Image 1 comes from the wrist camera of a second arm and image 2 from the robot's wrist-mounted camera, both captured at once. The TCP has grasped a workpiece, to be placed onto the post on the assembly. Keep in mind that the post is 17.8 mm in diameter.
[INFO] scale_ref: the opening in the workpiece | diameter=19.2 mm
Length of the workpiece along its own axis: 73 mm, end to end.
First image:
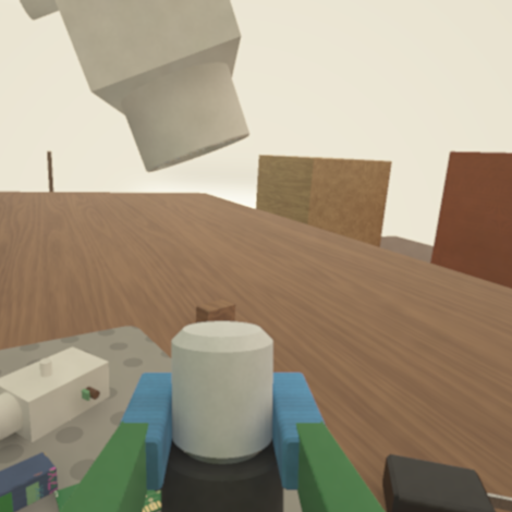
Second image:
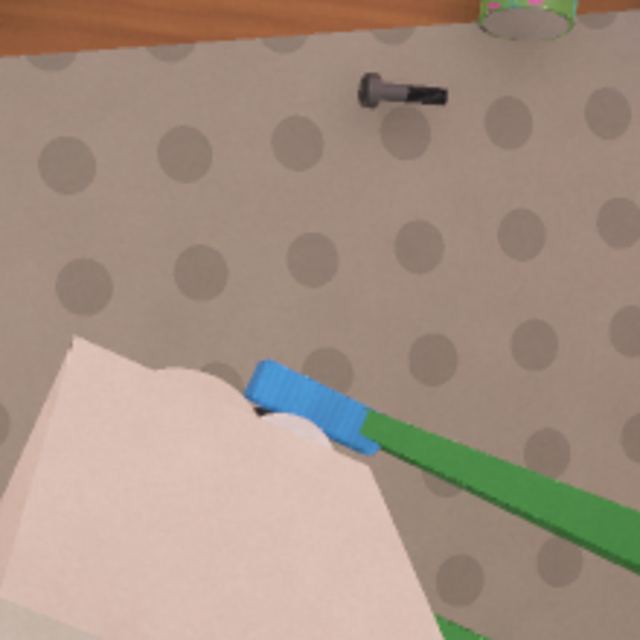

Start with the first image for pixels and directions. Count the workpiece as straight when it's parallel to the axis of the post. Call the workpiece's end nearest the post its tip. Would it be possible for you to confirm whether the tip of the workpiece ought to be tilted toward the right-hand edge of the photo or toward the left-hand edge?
It ought to be tilted toward the left-hand edge.

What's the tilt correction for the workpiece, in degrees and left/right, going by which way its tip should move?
20° left

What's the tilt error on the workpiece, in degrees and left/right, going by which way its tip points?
20° right

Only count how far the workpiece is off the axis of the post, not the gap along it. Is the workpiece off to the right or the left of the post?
It's off to the left.

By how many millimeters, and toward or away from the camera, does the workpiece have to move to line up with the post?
16.2 mm toward the camera.

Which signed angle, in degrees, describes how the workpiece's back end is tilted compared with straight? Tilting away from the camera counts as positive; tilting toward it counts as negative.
-9°
